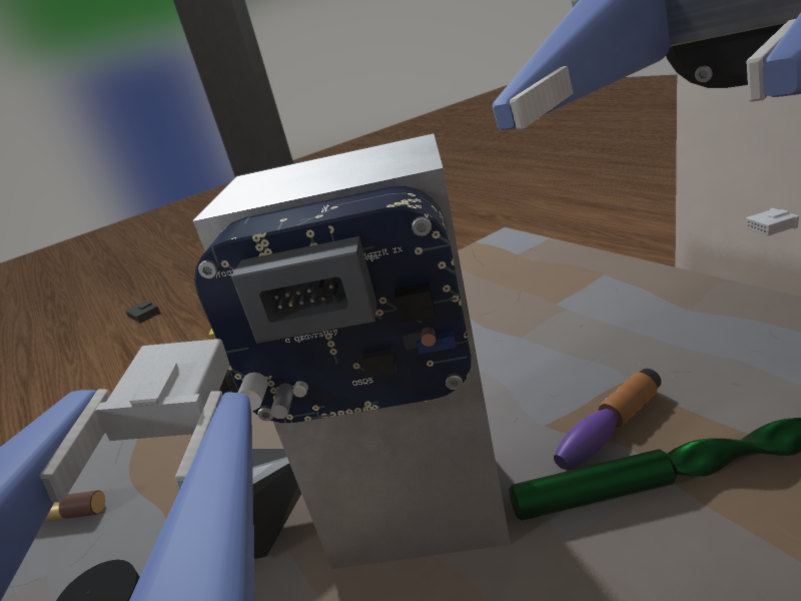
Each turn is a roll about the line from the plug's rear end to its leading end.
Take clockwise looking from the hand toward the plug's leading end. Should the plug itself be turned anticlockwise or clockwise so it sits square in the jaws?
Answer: Clockwise
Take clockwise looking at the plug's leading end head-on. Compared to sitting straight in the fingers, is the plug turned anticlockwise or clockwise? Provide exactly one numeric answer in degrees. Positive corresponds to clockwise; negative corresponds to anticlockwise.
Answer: 7
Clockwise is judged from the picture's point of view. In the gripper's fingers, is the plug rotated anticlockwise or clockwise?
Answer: Anticlockwise
